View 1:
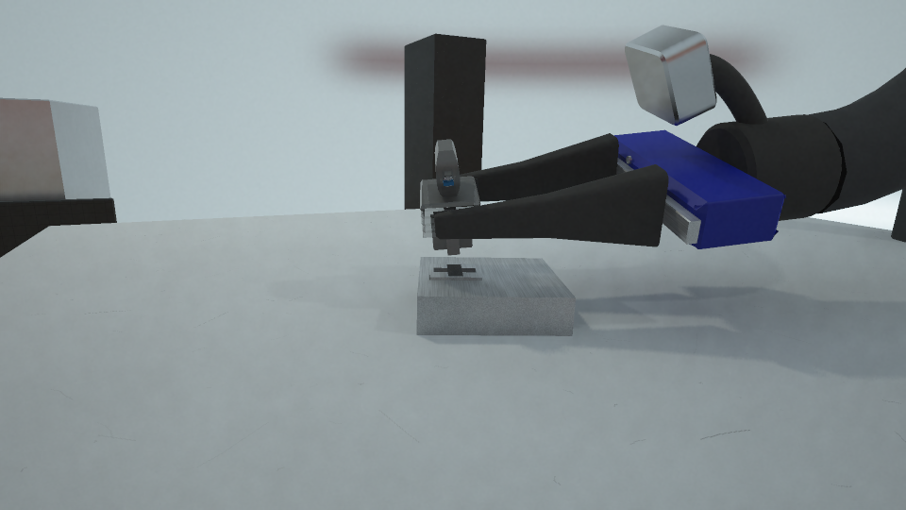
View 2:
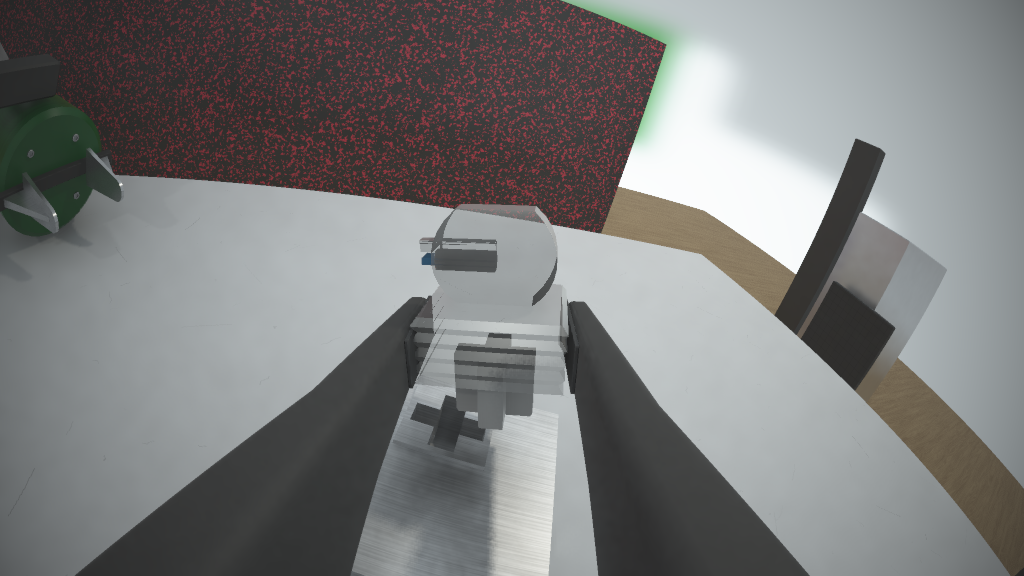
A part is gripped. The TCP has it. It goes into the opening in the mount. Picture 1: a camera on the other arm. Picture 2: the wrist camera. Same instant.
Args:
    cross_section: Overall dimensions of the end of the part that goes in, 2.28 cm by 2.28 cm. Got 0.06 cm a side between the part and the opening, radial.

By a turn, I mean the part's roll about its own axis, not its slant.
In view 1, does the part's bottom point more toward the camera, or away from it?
Away
